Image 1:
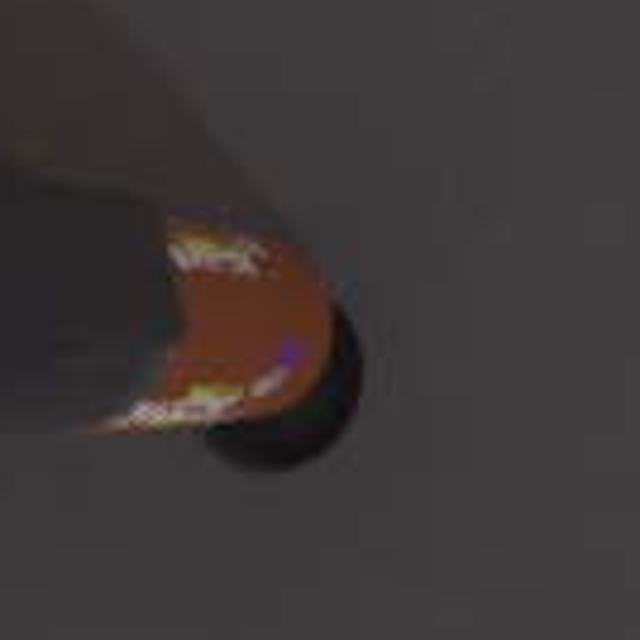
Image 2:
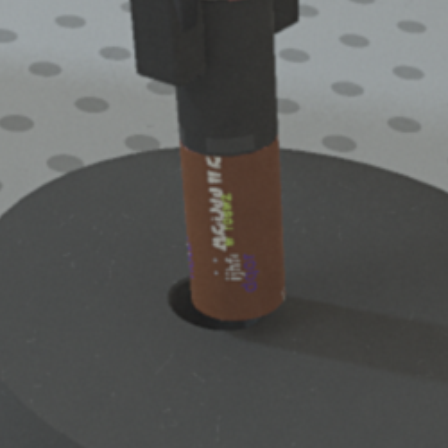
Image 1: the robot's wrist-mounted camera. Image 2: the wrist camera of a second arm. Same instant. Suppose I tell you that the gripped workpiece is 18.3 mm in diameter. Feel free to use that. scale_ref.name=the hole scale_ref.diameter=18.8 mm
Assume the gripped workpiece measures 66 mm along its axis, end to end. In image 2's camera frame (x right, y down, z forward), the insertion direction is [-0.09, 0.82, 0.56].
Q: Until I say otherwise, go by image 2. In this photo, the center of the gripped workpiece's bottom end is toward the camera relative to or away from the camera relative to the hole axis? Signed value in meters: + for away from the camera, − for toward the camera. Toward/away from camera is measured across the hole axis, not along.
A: -0.003
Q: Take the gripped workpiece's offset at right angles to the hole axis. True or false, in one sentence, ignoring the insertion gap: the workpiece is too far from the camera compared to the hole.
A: False, it is not too far from the camera.
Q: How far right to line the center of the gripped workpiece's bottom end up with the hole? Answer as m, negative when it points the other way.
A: -0.004
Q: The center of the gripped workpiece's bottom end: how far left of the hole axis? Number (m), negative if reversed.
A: -0.004
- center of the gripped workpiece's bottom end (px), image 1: (242, 325)
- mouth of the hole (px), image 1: (271, 376)
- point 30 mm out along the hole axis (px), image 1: (92, 339)
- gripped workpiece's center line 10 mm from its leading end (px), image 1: (199, 324)
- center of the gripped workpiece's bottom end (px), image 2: (238, 296)
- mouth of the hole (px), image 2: (217, 301)
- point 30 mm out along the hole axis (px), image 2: (234, 170)
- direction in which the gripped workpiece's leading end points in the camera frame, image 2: [0.08, 0.84, 0.54]
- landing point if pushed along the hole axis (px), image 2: (236, 311)
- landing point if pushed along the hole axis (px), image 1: (261, 330)
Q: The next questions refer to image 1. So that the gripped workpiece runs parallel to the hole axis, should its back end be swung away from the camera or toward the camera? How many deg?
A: away, 8°
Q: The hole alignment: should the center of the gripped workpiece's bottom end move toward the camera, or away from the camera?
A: toward
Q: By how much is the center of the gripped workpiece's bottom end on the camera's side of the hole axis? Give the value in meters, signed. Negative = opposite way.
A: -0.002
